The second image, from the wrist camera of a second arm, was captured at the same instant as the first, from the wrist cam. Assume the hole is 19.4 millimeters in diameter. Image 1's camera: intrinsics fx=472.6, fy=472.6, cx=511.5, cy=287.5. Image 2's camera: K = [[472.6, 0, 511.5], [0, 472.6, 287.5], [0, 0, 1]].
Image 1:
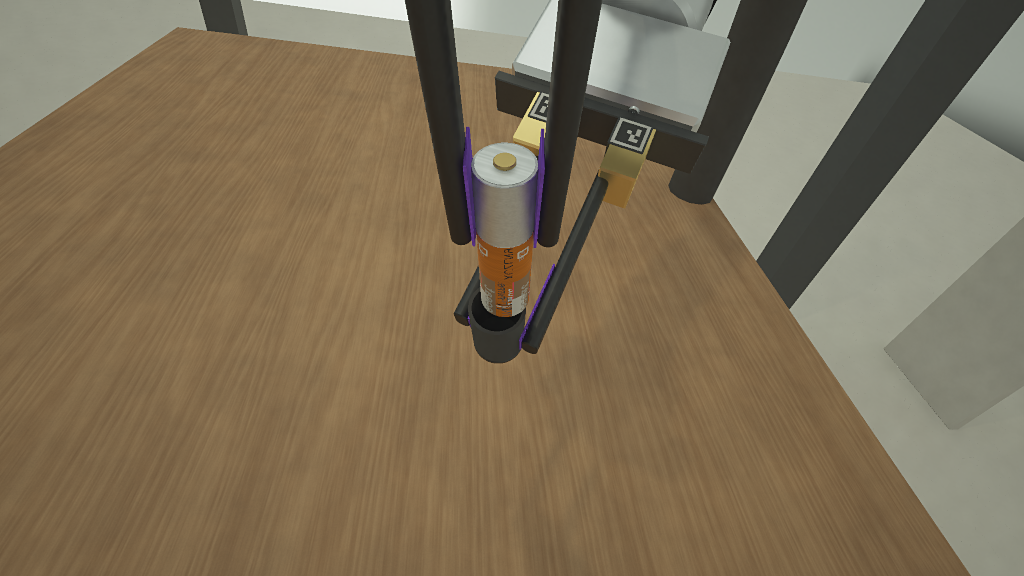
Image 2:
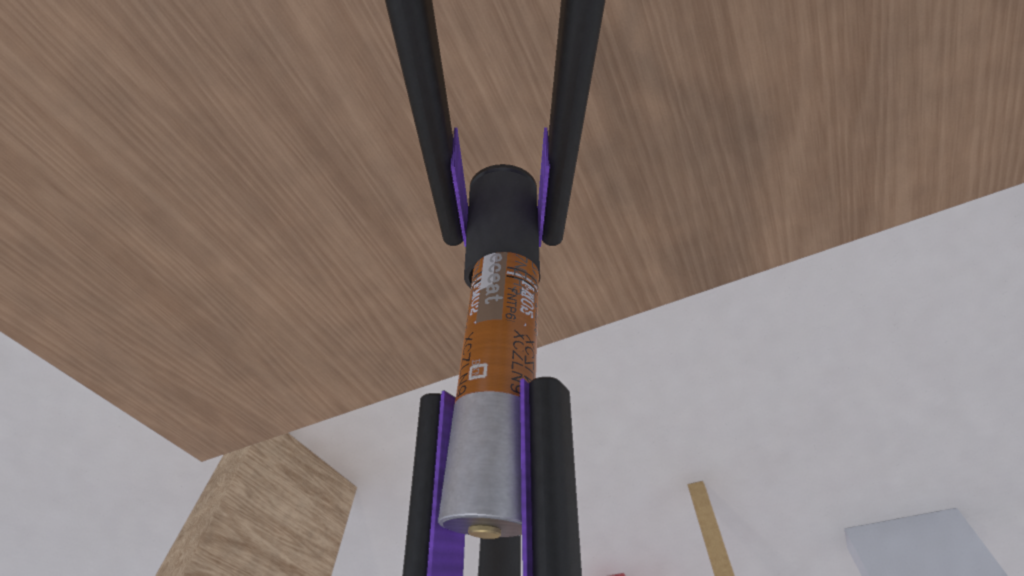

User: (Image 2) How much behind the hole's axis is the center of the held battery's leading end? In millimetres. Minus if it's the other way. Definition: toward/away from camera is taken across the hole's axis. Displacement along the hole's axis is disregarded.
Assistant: -4.8
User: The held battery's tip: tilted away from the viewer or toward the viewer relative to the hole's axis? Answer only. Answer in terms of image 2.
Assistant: Away
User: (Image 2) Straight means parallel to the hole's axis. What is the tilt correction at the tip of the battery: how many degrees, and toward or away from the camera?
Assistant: 7° toward the camera
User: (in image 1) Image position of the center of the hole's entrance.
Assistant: (497, 307)
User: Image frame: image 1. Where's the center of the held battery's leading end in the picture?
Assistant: (505, 297)
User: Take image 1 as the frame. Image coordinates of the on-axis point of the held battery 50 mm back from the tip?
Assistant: (504, 203)
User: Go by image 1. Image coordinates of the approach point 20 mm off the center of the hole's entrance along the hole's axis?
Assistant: (496, 283)
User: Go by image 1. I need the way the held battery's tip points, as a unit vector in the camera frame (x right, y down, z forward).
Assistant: [-0.01, 0.57, 0.82]
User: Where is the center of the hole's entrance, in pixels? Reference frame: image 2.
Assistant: (502, 278)
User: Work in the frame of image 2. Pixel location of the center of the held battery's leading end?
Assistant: (506, 273)
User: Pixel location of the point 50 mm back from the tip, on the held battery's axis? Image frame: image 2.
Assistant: (491, 451)
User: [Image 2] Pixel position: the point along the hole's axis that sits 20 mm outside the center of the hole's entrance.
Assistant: (501, 341)
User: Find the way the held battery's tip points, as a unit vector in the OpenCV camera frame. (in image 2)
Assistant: [0.06, -0.78, 0.62]
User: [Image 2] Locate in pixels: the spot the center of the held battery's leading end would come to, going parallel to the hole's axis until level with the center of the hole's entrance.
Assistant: (506, 269)
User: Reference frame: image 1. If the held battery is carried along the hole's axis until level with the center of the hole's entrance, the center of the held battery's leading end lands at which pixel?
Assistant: (505, 298)
